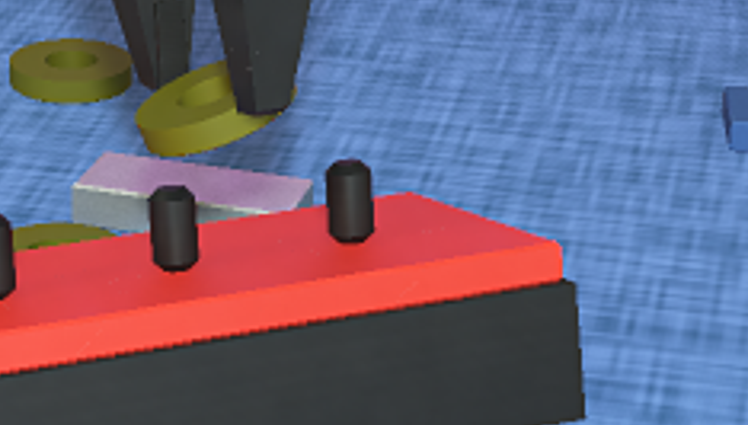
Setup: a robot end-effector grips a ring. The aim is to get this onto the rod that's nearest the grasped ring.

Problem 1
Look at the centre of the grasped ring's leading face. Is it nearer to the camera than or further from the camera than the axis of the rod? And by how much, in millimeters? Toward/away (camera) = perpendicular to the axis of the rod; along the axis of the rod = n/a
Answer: Hard to tell from this view: probably between 4.0 mm nearer and 9.0 mm further. A closer look or another angle would help.
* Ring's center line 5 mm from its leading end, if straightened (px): (219, 90)
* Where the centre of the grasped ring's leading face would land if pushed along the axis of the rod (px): (225, 180)
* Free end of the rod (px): (170, 187)
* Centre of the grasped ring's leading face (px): (221, 118)
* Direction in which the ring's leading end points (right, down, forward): [0.37, 0.87, 0.32]
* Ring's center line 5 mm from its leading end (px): (211, 93)
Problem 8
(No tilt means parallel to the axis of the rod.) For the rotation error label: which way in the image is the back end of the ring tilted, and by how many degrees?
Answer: Left, 17°
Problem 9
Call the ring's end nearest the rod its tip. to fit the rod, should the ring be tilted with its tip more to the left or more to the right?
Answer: left
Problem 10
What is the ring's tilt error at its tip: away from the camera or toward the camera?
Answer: The tip is off by 10° away from the camera.
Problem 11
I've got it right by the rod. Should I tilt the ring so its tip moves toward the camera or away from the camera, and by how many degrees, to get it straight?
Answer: Tip toward the camera, 10°
